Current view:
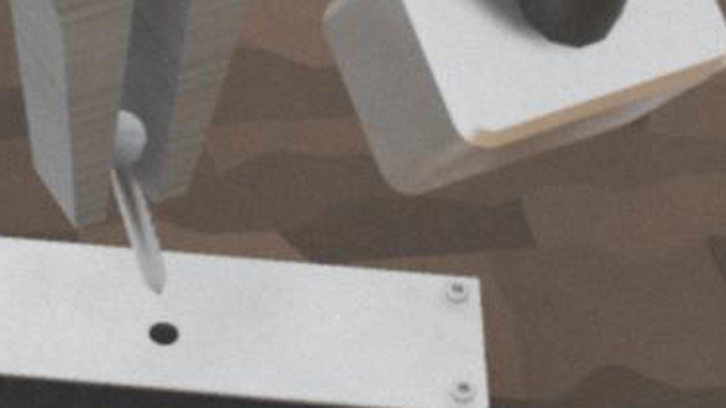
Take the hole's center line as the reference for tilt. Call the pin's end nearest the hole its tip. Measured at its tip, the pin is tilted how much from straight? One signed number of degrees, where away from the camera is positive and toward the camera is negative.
+18°
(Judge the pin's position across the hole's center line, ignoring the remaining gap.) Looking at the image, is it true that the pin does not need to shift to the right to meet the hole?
No
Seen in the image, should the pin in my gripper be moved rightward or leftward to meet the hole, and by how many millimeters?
Rightward, 1.9 mm
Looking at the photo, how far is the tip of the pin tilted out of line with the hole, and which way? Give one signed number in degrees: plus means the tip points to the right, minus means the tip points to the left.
10°
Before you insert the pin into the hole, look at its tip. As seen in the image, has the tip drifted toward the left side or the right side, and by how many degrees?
The right side, 10 degrees
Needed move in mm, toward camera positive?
-2.9 mm
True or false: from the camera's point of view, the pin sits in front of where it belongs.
True
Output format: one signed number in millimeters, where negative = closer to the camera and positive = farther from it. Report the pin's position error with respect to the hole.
-2.9
